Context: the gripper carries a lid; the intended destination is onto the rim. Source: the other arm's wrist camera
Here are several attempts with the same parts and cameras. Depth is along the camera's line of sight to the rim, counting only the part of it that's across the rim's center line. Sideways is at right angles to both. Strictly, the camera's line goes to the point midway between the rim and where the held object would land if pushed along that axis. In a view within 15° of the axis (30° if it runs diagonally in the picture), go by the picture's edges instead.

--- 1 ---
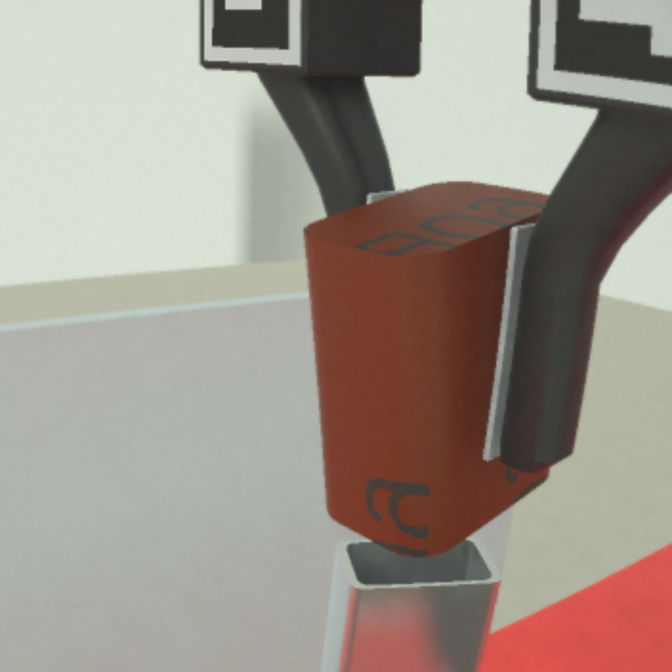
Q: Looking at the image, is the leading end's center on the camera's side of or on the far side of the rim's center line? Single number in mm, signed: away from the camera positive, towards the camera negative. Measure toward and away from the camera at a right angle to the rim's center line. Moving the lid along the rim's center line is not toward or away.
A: -2.5
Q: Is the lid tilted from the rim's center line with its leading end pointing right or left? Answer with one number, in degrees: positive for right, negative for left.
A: 7
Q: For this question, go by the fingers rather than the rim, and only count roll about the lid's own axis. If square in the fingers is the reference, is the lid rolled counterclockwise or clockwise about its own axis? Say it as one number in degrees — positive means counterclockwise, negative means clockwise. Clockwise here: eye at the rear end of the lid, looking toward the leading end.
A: 0
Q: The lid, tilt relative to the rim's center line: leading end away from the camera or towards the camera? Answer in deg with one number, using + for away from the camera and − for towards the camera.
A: 6
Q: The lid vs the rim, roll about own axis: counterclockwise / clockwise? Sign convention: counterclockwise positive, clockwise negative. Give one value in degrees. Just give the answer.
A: 33
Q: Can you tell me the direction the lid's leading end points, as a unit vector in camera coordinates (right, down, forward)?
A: [0.15, 0.90, 0.40]
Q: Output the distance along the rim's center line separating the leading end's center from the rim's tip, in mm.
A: 10.7 mm

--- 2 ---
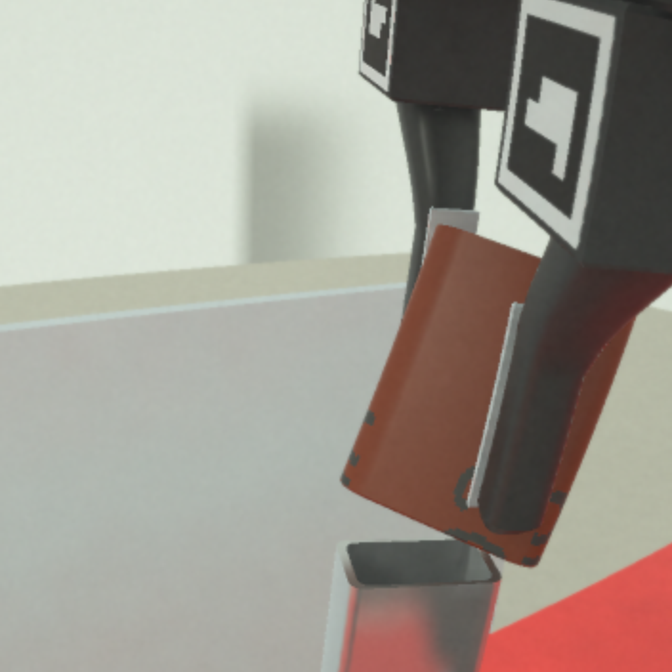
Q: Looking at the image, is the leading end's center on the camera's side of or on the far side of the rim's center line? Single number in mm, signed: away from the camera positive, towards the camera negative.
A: 0.7
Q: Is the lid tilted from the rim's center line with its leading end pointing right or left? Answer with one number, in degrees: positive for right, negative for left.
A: -14
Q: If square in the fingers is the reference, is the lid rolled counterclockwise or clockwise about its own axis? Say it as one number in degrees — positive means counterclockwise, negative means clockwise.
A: -35
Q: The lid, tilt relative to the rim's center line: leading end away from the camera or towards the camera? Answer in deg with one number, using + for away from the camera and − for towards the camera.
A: -20
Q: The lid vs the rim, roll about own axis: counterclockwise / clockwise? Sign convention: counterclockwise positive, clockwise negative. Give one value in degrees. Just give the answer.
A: -31
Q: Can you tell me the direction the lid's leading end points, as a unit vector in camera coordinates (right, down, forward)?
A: [-0.34, 0.93, 0.13]
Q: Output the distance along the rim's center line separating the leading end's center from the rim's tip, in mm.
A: 5.3 mm

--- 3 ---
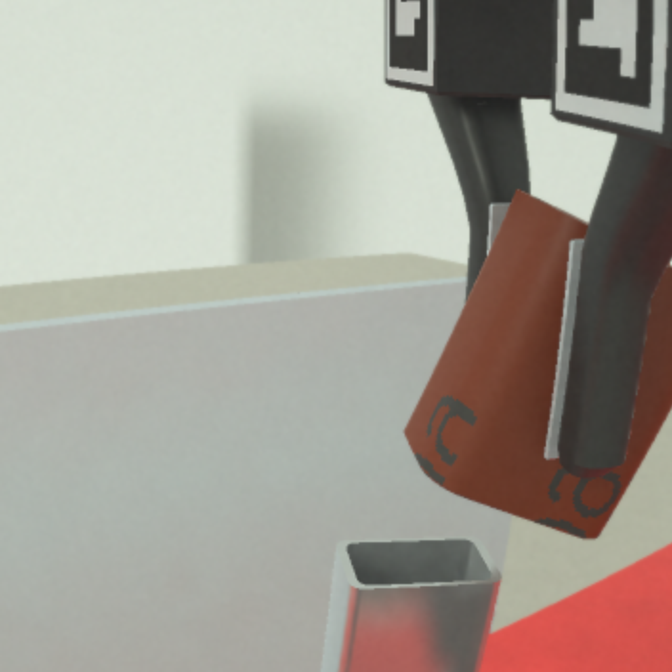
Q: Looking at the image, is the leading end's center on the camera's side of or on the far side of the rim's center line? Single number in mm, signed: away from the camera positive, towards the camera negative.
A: 3.7
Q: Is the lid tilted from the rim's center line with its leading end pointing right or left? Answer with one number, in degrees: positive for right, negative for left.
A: -19
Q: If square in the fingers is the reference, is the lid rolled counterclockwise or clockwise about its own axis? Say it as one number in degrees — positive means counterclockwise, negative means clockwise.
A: -7
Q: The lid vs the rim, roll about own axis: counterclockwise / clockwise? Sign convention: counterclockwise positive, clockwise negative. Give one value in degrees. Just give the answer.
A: -2
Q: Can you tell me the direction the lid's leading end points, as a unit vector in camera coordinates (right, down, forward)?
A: [-0.34, 0.87, 0.35]
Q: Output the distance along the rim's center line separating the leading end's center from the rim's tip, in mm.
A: 9.4 mm

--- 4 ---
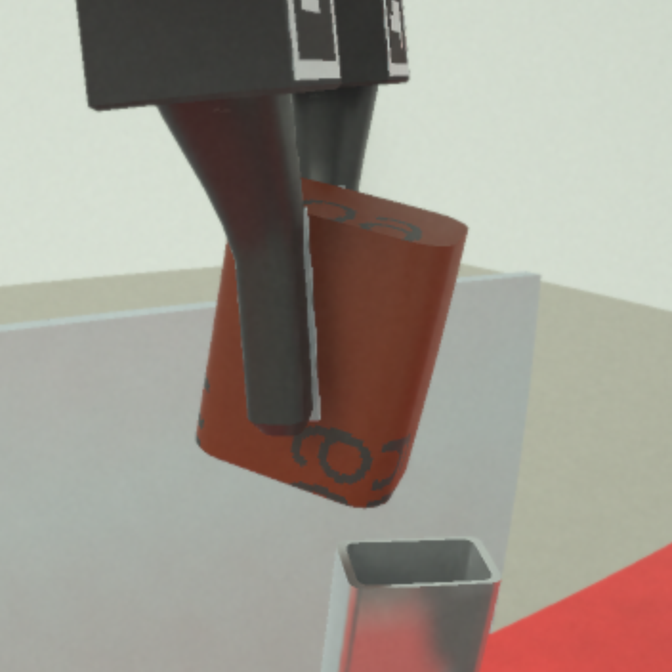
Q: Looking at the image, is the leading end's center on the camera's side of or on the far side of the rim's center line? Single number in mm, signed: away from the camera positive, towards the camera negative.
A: 6.8
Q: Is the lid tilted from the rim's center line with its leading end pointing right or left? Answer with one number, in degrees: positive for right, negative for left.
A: -8
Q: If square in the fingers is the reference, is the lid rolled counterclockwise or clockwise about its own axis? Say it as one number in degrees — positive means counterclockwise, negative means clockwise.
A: -4
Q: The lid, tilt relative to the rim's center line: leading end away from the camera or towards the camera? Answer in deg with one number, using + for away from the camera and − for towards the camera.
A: 2
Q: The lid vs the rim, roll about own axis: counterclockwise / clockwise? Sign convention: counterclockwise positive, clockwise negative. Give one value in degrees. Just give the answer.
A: -28
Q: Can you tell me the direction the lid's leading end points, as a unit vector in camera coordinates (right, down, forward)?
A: [-0.12, 0.90, 0.43]
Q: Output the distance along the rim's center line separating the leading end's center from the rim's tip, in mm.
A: 8.7 mm

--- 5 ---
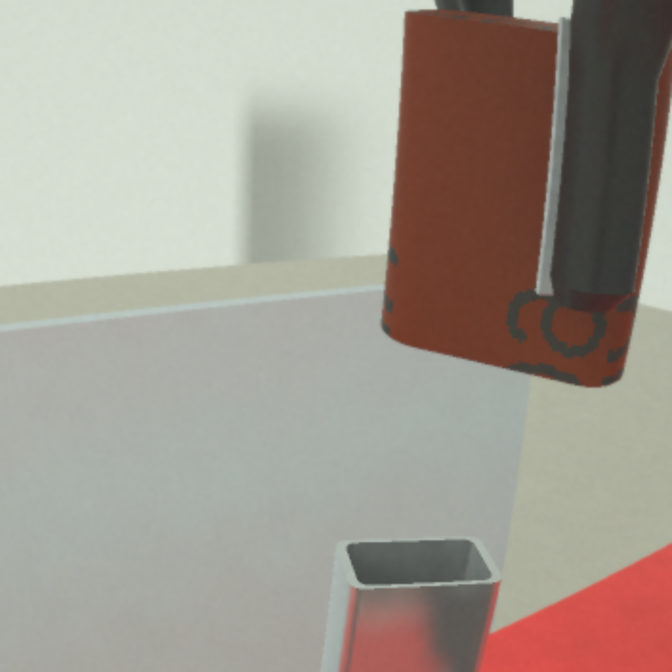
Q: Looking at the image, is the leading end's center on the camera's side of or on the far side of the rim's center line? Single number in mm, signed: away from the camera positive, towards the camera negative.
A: -3.3
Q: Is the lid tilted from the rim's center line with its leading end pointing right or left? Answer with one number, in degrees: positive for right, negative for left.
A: -2
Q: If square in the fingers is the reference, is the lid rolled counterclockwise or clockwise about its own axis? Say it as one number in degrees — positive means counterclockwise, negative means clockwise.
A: -31
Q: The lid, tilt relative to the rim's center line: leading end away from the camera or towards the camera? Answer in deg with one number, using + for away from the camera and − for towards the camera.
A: 5
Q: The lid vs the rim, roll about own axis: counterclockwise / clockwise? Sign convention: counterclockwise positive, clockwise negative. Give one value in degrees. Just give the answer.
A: -31
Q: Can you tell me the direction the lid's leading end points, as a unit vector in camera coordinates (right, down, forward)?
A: [0.00, 0.90, 0.44]
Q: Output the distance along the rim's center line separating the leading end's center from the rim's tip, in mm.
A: 28.5 mm

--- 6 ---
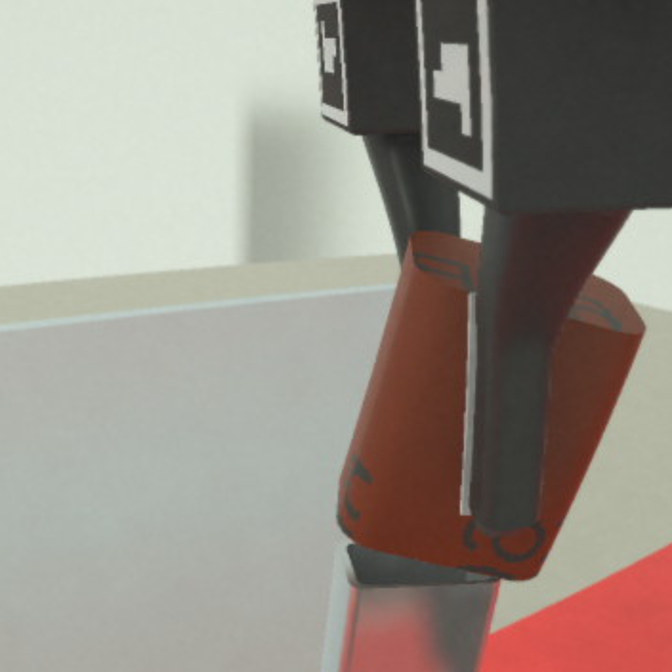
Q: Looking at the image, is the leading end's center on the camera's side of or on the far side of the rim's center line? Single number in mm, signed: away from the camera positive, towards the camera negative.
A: 0.6
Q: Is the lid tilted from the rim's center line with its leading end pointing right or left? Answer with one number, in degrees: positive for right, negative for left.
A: -11
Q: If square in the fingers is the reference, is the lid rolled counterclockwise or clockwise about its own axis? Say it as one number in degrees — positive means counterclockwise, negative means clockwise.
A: -12
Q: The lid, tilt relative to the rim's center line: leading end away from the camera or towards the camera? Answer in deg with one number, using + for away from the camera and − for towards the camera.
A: 5
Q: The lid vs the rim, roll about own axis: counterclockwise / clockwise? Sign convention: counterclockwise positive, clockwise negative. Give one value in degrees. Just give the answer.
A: -12
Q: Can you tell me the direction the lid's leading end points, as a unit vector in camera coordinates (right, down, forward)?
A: [-0.15, 0.86, 0.48]
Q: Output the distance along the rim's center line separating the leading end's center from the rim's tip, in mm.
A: 4.9 mm
